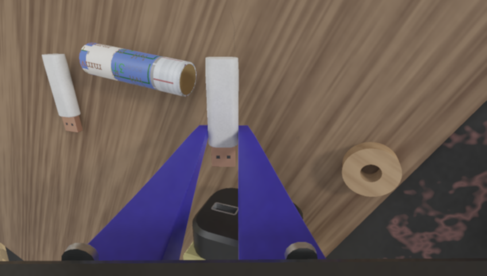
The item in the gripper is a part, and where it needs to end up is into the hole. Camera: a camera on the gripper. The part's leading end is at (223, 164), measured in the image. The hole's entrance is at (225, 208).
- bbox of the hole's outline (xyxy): [212, 203, 238, 214]
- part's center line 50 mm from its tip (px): (222, 65)
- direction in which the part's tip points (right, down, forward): [-0.01, 0.92, 0.39]
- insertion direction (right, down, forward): [-0.01, 0.92, 0.39]
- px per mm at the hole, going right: 1.9
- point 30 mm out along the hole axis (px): (224, 156)
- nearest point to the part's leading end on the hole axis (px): (224, 174)
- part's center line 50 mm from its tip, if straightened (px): (222, 65)
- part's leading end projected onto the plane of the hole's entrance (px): (224, 197)

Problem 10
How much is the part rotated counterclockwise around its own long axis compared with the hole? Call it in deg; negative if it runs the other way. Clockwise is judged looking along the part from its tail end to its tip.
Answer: +21

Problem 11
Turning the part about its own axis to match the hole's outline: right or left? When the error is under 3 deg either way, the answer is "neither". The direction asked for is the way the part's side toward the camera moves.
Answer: left

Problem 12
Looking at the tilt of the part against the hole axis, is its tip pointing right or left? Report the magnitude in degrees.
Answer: 0 deg

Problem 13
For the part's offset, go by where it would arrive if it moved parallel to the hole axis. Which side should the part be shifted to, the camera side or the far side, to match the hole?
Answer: The camera side, 9.2 mm.
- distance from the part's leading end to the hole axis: 9.2 mm
